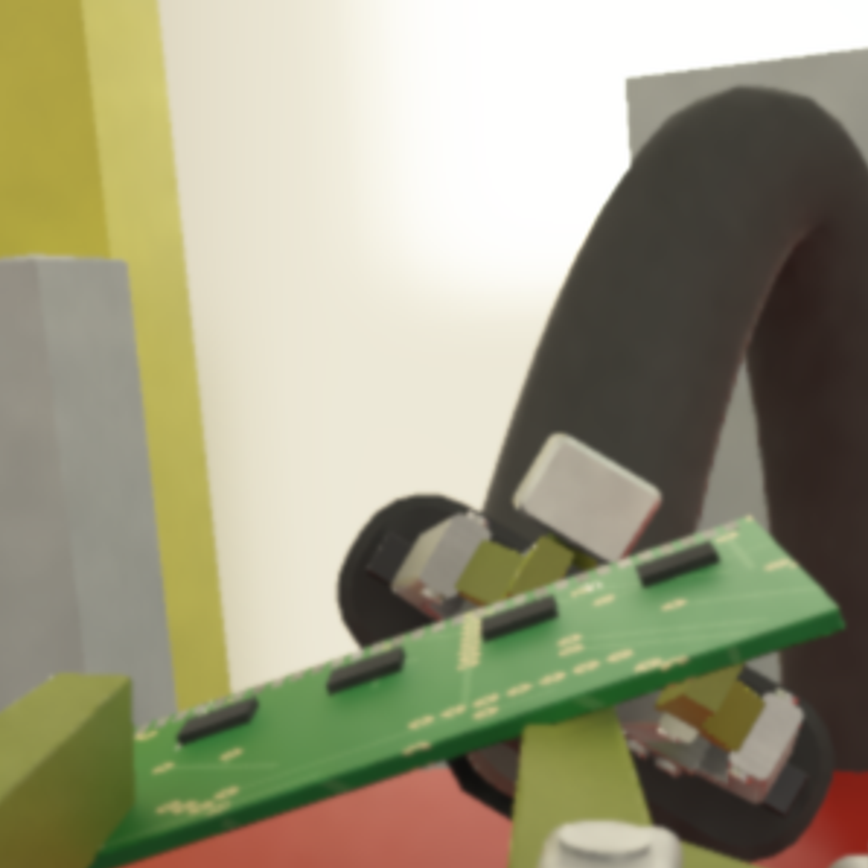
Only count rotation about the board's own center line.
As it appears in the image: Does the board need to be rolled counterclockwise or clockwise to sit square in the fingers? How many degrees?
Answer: clockwise, 20.4 degrees

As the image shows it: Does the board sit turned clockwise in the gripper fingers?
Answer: no

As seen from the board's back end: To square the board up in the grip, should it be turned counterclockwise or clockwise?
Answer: clockwise
